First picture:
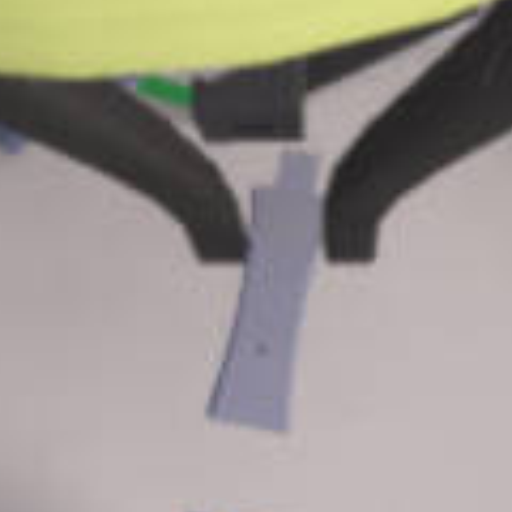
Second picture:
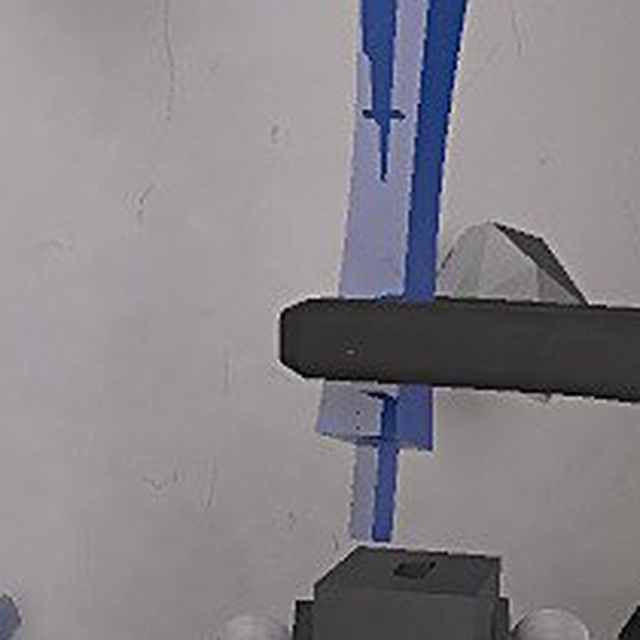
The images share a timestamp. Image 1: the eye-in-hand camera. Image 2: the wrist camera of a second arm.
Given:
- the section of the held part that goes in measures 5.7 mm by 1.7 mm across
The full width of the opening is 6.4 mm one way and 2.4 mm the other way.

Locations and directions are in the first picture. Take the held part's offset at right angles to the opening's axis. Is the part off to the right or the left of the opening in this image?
The right
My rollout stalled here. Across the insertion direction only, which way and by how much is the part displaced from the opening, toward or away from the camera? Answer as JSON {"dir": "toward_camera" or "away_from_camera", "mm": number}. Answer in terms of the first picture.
{"dir": "away_from_camera", "mm": 0.9}
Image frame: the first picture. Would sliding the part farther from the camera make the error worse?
Yes
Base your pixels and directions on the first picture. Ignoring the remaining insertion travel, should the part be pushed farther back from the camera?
No.
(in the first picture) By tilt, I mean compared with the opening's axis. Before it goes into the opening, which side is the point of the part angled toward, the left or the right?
It's angled toward the right.
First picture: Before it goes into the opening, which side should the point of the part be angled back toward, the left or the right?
It should be angled back toward the left.
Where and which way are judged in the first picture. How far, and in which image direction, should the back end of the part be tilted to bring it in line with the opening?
10.5° to the right
